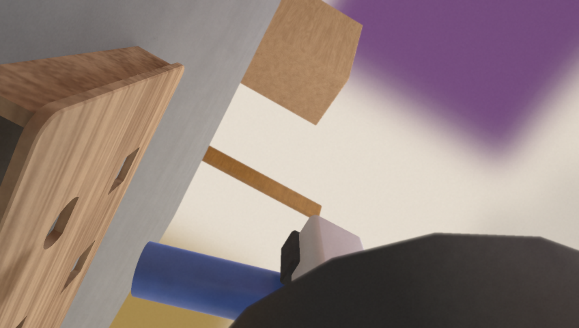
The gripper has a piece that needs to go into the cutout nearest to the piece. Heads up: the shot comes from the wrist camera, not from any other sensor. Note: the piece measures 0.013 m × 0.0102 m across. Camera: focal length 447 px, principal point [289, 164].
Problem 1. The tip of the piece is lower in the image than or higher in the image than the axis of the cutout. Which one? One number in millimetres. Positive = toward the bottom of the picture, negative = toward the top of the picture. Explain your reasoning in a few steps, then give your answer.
Leading end at [142, 268], cutout at [62, 222]
Gap along the axis ≈ 21.2 mm
Pushed straight in, it lands at [56, 227]
Its miss has a component of 6.4 px toward the bottom of the picture
Scale that way ≈ 4.64 px/mm
Offset = 6.4 / 4.64 = 1.4 mm
Answer: 1.4
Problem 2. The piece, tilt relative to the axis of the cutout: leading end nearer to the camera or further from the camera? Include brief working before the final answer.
If it were straight, the piece would be seen about 88° from end-on
It's seen about 78° from end-on
Its tail end leans 88 - 78 = 10° nearer to the camera, so its leading end points further from the camera
Answer: Further
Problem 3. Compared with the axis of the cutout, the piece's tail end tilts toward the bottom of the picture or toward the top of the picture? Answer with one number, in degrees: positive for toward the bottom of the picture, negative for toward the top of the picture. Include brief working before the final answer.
Leading end at [142, 268]
20 mm back along its center line: [225, 288]
If it were straight, that would be at [218, 305]
The difference has a component of 18.3 px toward the top of the picture
At about 4.44 px/mm, that's 18.3 / 4.44 = 4.1 mm
Its tail end leans asin(4.1 / 20) = 12° that way, so its leading end points toward the bottom of the picture
Answer: -12
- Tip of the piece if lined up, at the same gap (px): [145, 263]
